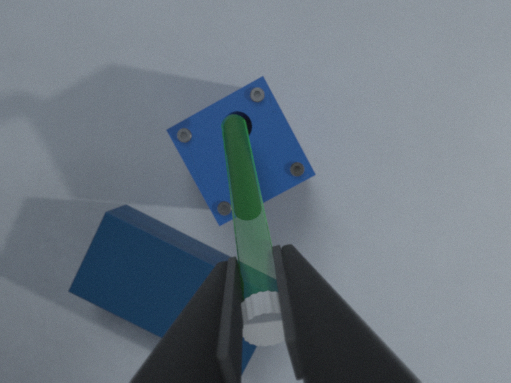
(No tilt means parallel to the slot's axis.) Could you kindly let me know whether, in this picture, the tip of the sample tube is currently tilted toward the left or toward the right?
The tip is tilted toward the left.
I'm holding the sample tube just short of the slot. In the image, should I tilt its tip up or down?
Down
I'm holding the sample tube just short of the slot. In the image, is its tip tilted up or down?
Up
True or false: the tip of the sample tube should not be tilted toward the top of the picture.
True
